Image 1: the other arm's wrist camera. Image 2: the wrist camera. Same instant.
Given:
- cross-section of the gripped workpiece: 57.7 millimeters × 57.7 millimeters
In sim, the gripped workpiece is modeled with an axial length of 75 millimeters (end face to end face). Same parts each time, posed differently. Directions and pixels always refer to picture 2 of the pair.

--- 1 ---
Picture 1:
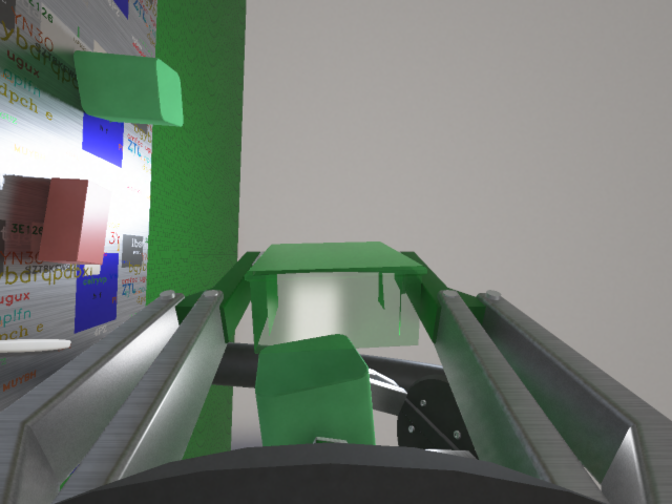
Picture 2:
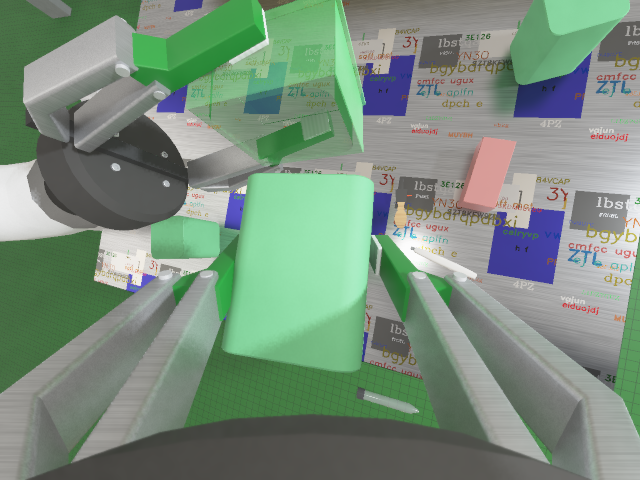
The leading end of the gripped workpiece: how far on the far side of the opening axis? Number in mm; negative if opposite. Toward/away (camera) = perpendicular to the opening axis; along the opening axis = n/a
7.5

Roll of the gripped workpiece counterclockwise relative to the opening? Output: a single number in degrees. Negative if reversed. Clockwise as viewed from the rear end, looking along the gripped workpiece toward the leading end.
-7

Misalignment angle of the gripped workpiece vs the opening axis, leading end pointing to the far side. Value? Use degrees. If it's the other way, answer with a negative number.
3

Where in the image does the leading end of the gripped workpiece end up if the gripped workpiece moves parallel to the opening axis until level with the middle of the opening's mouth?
(317, 142)

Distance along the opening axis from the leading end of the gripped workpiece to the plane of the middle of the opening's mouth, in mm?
29.7 mm

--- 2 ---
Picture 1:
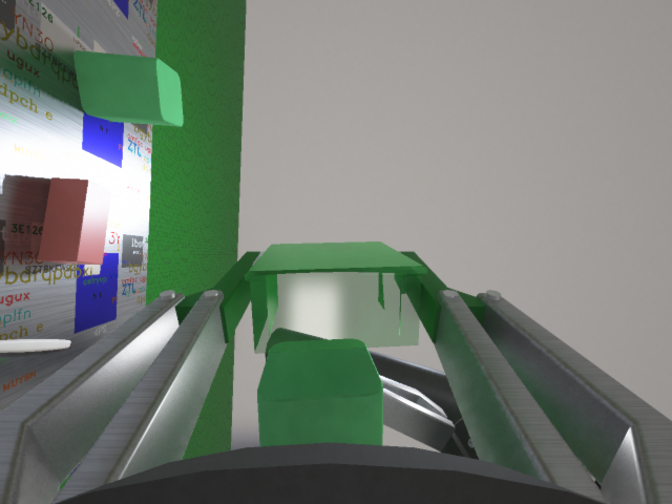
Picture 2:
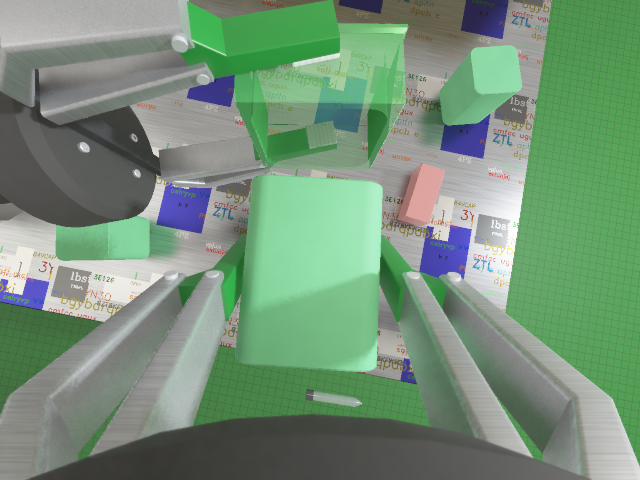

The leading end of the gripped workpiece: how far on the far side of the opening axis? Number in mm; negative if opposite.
6.9

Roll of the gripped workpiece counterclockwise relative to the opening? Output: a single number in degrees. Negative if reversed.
0

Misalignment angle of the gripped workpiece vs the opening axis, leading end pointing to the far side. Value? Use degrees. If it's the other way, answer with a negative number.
0

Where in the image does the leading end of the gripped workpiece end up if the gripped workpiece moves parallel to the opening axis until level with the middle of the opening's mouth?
(316, 150)

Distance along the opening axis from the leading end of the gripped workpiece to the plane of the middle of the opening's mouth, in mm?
25.4 mm

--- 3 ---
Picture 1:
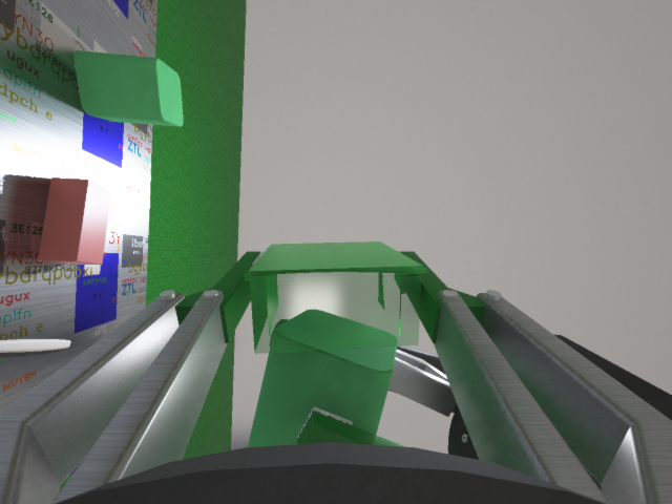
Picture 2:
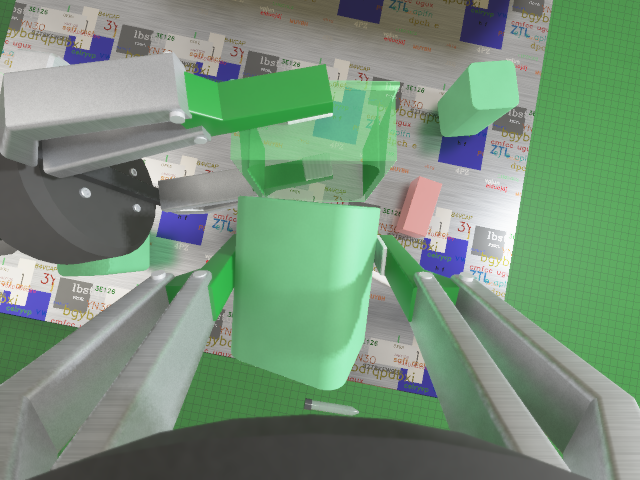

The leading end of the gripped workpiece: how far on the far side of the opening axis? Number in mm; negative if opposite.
-5.4

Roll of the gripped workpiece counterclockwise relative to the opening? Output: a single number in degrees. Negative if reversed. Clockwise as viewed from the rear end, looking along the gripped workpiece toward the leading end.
22

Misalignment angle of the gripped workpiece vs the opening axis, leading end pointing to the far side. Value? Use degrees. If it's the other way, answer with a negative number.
-15

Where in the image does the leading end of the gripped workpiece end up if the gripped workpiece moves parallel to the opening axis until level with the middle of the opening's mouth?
(315, 182)

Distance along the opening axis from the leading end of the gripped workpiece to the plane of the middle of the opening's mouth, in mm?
10.0 mm

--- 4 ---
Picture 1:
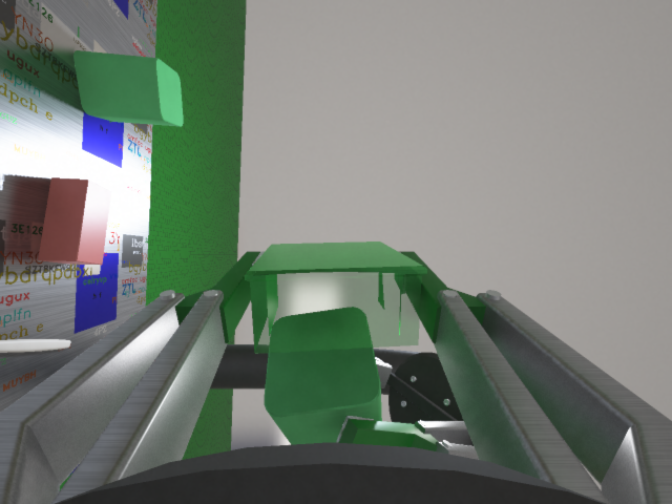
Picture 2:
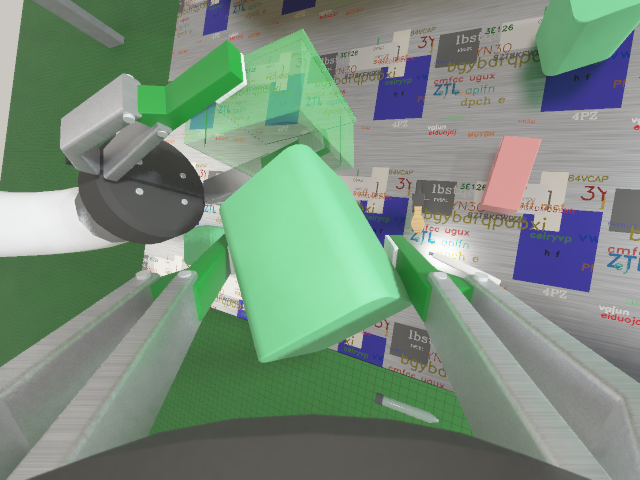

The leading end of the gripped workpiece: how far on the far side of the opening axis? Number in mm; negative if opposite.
3.6

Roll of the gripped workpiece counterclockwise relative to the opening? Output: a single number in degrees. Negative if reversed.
2

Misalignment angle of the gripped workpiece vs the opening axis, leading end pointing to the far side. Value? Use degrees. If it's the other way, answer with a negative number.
25

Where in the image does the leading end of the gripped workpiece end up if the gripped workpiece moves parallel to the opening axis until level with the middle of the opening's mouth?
(288, 160)

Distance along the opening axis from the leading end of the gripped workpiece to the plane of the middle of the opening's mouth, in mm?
22.1 mm
